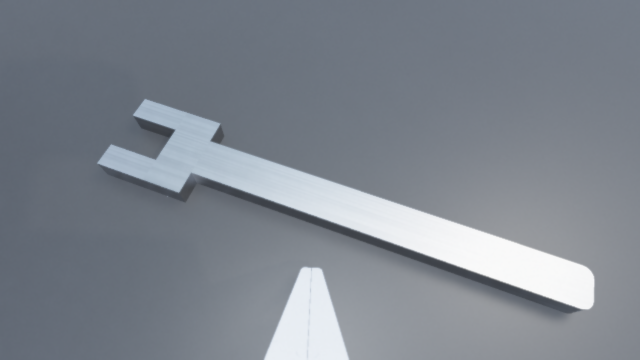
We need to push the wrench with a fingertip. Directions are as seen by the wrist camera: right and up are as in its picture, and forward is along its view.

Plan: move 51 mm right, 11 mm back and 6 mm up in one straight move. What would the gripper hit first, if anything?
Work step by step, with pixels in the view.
Path of the gripper's tip: (311, 272) to (483, 260)
Height above the table: 4 mm to 18 mm
Nothing is in the way.
Answer: Nothing

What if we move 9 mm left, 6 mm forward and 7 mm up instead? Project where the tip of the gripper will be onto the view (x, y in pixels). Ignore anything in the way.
(284, 247)

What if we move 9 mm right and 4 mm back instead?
(341, 275)

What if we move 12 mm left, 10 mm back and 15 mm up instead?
(271, 230)
